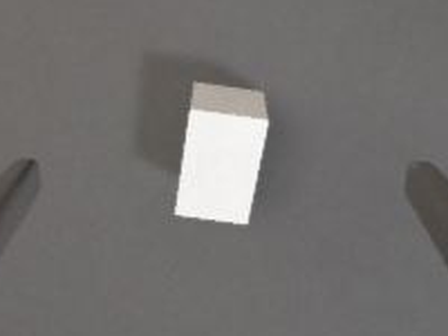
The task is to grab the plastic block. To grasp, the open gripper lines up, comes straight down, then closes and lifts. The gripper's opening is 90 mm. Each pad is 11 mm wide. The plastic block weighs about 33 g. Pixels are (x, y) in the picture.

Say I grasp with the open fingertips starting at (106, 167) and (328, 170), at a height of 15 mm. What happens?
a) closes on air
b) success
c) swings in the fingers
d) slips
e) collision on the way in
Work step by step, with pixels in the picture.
Way in: clear.
The fingers overlap it by 13 mm from their tips.
Width at the pads: 29 mm
Once gripped, the pads press on it about 5° from head-on.
Weight: about 33 g
Center of mass: (220, 152), 7 mm horizontally from the middle of where it's gripped
The pads can hold that.
Answer: b
